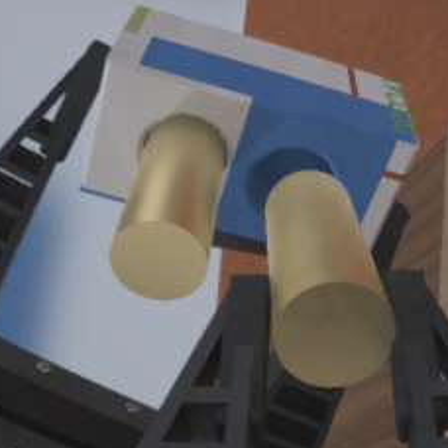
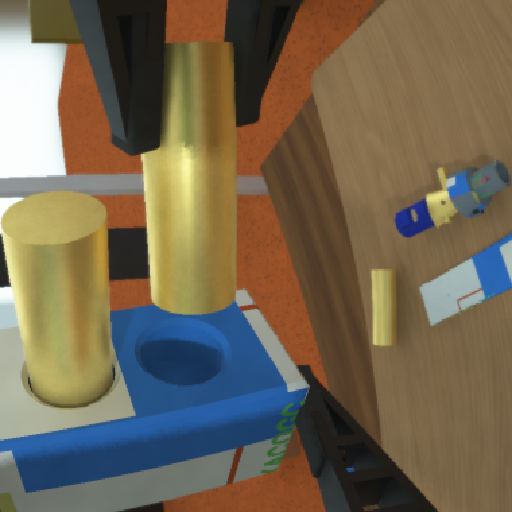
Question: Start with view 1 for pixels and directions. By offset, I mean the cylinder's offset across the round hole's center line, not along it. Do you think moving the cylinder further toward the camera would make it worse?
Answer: Yes
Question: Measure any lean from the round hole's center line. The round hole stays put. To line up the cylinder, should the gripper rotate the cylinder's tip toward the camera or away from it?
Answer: Rotate the tip 13° toward the camera.
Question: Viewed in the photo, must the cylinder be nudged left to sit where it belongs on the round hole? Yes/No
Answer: Yes
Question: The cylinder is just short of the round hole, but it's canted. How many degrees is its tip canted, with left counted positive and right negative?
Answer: +4°
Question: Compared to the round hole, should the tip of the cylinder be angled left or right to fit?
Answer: Right.
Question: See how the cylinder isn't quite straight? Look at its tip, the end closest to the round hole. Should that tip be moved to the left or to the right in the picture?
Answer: Right
